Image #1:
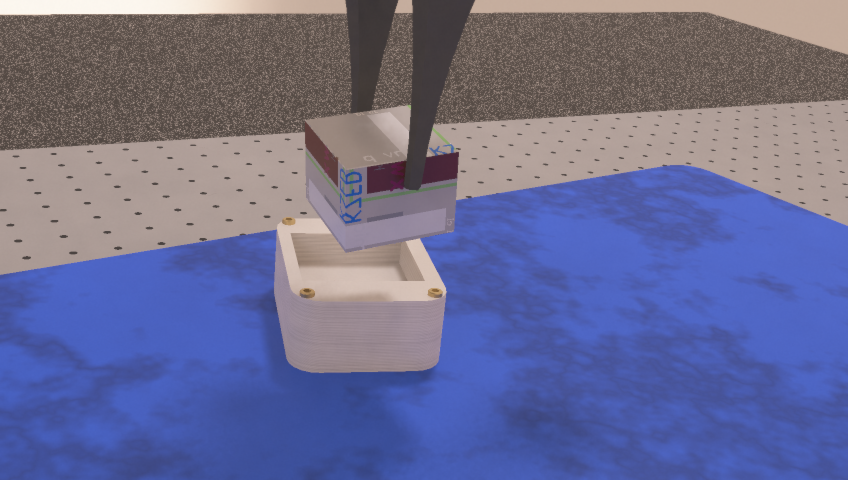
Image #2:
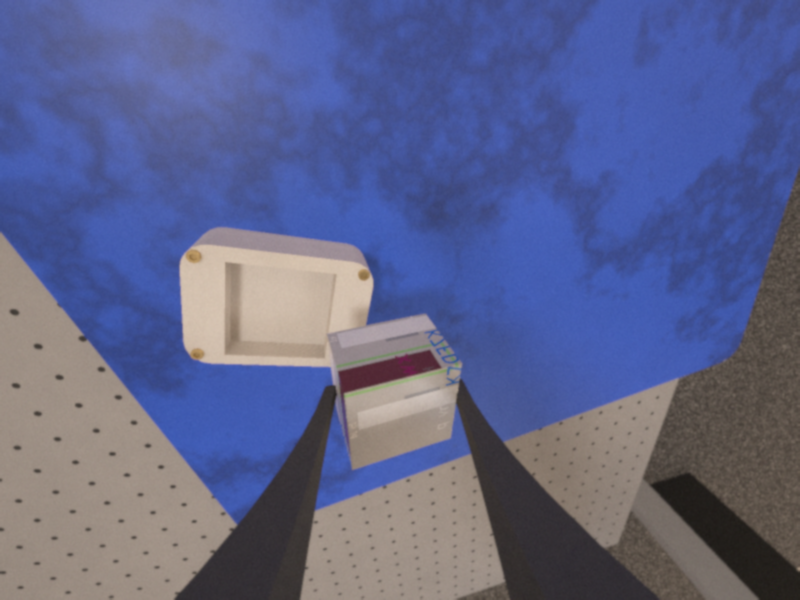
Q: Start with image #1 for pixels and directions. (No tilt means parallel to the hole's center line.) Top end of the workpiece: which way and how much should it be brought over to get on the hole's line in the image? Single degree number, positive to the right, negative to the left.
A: 3°
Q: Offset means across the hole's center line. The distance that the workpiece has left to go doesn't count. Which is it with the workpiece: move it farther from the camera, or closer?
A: Move it farther from the camera, 41.4 mm.
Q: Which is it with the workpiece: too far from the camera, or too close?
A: Too close to the camera, 41.4 mm.
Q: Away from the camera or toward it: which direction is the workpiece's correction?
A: Away from the camera.
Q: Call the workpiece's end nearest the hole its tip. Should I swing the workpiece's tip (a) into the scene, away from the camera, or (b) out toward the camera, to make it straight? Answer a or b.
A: b
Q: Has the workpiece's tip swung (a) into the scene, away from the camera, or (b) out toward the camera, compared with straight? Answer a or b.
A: a
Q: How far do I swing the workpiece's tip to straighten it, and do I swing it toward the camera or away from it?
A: 9°, toward the camera
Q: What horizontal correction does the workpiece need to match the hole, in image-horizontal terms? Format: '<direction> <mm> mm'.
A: left 7.4 mm
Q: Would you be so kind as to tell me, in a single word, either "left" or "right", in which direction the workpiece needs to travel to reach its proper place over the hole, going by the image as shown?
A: left
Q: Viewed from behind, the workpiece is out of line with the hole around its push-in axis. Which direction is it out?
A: Counterclockwise
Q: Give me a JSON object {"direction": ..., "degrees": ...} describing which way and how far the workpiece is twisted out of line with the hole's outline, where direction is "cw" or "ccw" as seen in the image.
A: {"direction": "ccw", "degrees": 13}
